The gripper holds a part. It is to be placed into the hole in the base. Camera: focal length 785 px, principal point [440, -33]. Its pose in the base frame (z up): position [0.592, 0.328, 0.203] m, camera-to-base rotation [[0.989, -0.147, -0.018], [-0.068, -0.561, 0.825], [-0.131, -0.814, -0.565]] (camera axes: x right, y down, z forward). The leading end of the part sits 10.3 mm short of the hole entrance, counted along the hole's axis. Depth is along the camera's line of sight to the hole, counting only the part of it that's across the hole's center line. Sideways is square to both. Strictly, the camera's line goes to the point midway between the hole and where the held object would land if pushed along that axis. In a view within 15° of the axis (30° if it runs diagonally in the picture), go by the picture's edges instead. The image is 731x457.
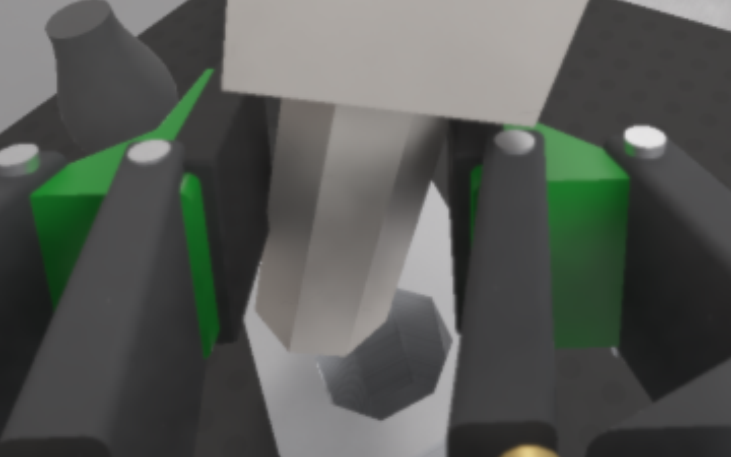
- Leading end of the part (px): [323, 290]
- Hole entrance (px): [383, 347]
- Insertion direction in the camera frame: [0.13, 0.81, 0.57]
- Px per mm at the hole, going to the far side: 5.1
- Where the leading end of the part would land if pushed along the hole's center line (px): [335, 322]
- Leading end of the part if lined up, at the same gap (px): [373, 315]
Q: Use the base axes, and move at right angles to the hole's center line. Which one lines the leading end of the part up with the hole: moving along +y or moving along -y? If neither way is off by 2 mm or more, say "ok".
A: -y
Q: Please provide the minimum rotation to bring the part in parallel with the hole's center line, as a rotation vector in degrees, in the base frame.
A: [-4, -19, 0]
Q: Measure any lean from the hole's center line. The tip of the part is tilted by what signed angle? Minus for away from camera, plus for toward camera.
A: -10.2°
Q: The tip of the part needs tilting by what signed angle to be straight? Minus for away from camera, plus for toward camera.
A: +10.2°
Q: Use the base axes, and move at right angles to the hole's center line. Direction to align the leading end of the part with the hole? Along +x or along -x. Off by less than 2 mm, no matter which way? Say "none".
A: +x
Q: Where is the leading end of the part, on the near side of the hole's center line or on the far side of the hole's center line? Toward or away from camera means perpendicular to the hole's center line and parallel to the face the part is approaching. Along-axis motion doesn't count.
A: Far side
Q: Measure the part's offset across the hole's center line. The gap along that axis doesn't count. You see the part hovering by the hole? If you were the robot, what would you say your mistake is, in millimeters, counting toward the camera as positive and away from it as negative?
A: -8.8 mm
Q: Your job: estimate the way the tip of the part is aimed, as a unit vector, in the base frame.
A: [-0.33, 0.07, -0.94]
